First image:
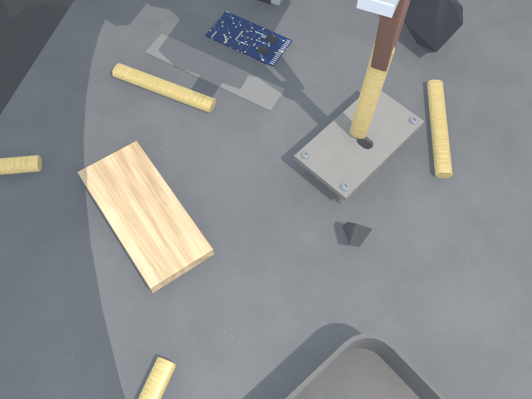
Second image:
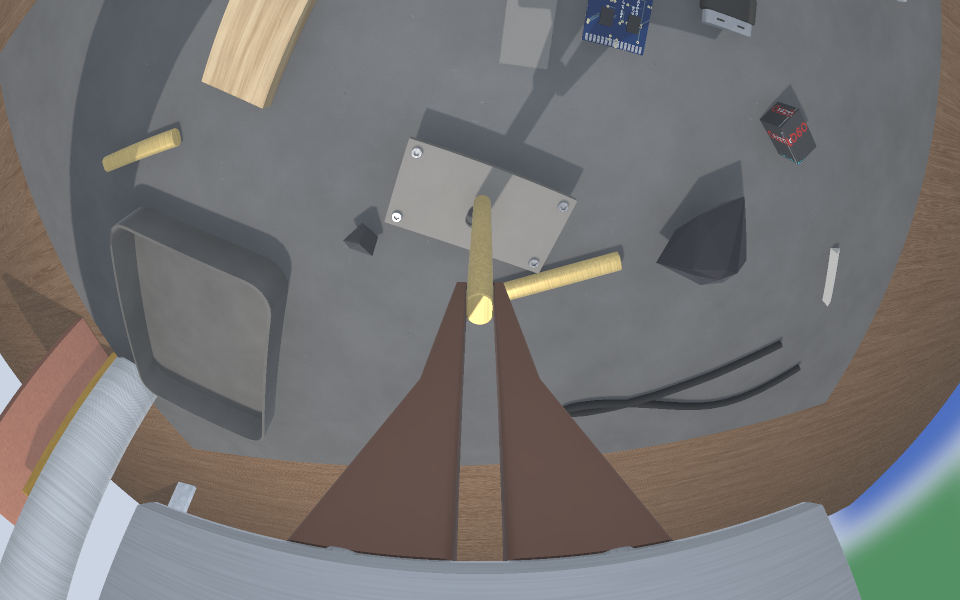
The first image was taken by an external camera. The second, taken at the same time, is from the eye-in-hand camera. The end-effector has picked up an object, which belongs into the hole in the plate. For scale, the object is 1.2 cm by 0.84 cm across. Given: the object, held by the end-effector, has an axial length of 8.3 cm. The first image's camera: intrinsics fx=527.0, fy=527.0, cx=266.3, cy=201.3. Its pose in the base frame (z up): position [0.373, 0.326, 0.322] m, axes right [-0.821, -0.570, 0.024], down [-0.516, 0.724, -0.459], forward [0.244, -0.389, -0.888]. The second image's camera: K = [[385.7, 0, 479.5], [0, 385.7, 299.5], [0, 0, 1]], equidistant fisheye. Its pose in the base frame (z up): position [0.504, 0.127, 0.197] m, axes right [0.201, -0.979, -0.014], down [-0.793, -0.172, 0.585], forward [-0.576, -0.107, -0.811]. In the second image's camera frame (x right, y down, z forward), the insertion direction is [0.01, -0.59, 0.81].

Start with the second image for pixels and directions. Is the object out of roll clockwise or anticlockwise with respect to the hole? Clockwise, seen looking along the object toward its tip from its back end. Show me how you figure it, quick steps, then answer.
Across its tip, its midline runs from (474, 206) to (490, 206)
Matched to the hole, that would run from (474, 203) to (489, 208)
So it's rolled about 21° anticlockwise
Answer: anticlockwise
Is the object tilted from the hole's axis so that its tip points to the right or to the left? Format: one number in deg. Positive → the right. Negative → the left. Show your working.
Tip at (482, 206)
50 mm back along its center line: (481, 256)
If it were straight, that would be at (481, 256)
The difference has a component of 0.0 px to the left
At about 2.69 px/mm, that's 0.0 / 2.69 = 0.0 mm
Its back end leans asin(0.0 / 50) = 0° that way
Answer: 0
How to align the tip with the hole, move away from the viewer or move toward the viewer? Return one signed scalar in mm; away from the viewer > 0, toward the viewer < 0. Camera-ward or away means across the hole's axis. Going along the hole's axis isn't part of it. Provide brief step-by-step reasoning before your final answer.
The second image: tip at (482, 206), hole at (475, 216)
The first image: tip at (357, 133), hole at (365, 141)
Let g be the gap along the axis, d the offset away from the second image's camera, and s the offset to the right in the second image
s ≈ 2.9 mm
In the second image it looks -5.5 mm out along the axis: 0.4 g + 0.92 d - 0.02 s = -5.5
In the first image it looks 4.1 mm out along the axis: 0.58 g - 0.07 d + 0.81 s = 4.1
Solving: g = 2.2 mm, d = -6.9 mm
Answer: 6.9
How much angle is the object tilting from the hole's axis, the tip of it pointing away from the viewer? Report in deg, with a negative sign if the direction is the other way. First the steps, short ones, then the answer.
If it were straight, the object would be seen about 22° from end-on
It's seen about 22° from end-on
Its back end leans 22 - 22 = 0°
Answer: 0
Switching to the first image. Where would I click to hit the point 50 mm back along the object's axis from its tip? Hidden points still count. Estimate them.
(372, 86)
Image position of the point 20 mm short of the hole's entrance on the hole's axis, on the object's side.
(370, 124)
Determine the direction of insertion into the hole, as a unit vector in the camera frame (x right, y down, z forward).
[-0.02, 0.46, 0.89]
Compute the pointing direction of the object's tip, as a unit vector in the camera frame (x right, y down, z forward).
[-0.02, 0.46, 0.89]
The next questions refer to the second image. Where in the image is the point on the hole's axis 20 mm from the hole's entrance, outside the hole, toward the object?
(474, 234)
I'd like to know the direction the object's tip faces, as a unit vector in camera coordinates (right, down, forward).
[0.01, -0.59, 0.81]
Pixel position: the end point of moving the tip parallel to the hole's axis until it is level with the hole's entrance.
(482, 204)
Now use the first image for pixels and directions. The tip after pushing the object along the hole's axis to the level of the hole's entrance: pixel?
(357, 134)
